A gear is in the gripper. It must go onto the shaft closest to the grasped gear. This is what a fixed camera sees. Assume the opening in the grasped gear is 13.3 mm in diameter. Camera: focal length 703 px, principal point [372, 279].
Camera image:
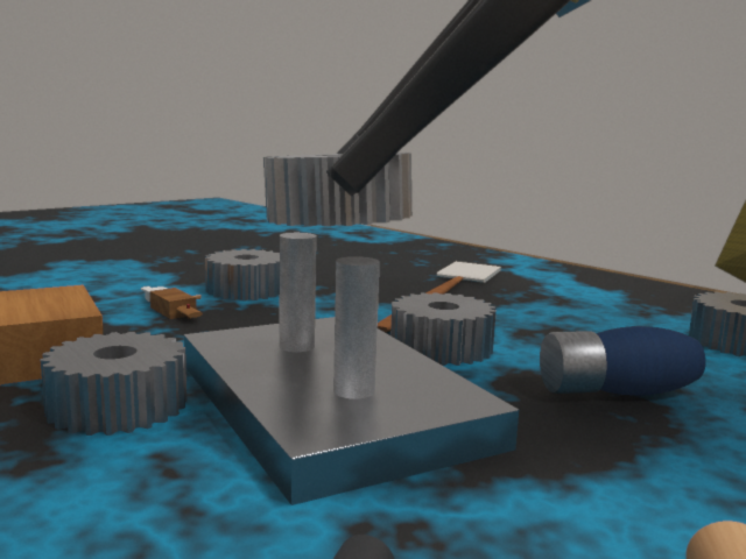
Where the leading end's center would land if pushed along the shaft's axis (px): [339, 255]
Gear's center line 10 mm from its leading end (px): [338, 184]
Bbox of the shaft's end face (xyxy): [336, 256, 379, 265]
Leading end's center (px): [339, 217]
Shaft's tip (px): [357, 261]
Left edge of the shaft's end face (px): [336, 260]
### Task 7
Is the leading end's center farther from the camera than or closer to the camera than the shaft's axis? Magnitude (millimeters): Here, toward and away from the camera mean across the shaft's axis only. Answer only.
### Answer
8.2 mm farther
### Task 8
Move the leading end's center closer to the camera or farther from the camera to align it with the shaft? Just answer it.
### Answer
Closer
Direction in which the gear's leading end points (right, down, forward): [0.03, 0.98, 0.19]
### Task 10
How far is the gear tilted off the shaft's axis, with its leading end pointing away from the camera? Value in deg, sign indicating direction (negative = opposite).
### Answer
-2
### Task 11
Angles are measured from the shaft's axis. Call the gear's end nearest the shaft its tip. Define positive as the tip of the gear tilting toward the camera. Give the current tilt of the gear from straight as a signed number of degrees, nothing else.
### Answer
2
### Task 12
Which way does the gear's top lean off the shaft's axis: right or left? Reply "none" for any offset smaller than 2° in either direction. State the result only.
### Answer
Left
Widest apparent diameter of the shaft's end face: 43 px
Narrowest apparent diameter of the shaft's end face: 9 px
